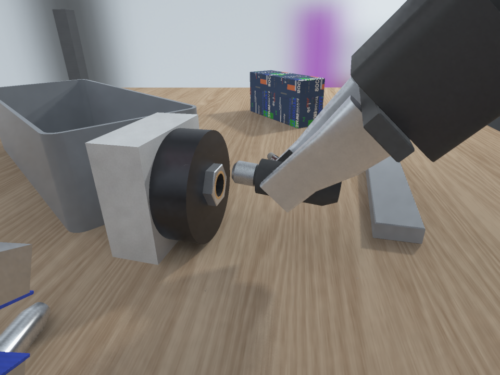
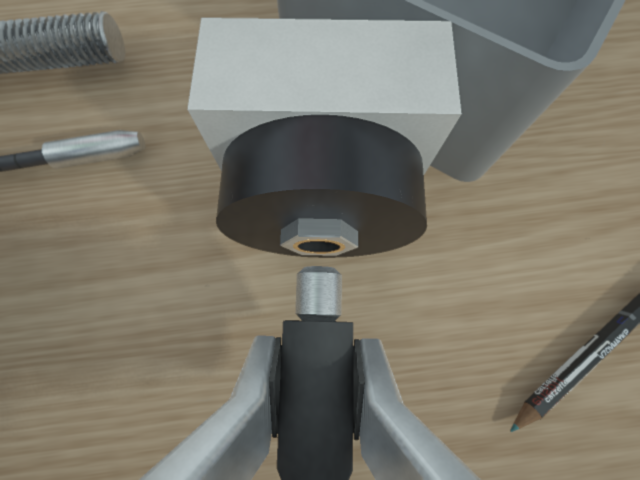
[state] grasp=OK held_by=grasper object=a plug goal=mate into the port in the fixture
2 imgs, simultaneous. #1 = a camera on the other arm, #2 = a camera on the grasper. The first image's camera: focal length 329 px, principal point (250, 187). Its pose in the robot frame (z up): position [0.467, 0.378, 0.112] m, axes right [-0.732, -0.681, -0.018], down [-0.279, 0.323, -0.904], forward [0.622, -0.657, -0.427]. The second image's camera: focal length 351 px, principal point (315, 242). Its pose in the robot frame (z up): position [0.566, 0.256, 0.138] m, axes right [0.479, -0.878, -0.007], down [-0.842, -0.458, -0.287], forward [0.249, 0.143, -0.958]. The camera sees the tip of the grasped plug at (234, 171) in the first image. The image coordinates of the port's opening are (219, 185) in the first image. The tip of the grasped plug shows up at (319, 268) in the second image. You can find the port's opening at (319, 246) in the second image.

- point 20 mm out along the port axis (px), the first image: (254, 188)
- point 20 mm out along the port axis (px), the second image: (317, 314)
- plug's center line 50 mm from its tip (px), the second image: (314, 473)
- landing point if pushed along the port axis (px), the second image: (320, 238)
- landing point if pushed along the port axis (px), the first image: (219, 169)
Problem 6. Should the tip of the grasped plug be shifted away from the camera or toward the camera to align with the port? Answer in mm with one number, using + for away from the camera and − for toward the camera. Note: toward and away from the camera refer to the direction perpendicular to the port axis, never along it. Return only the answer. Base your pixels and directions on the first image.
3.5
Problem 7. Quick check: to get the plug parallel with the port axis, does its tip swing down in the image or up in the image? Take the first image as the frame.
down
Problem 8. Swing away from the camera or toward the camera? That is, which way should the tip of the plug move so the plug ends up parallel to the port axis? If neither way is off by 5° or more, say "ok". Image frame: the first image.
ok
